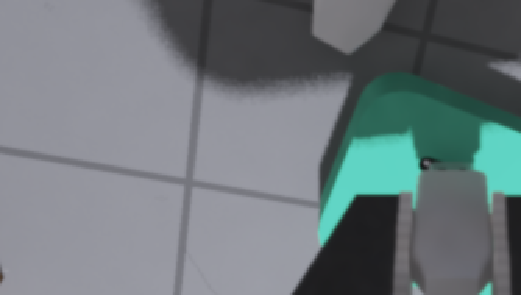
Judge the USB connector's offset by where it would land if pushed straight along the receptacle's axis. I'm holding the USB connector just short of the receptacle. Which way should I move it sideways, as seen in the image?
Left.
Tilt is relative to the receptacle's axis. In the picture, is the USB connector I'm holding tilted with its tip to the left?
No
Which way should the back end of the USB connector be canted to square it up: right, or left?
It should be canted right.
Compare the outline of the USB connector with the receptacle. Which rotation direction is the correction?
Clockwise
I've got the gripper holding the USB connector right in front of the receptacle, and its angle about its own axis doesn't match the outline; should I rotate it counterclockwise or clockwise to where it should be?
Rotate it 24° clockwise.
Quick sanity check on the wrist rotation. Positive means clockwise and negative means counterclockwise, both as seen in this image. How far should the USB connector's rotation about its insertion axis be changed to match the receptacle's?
24°
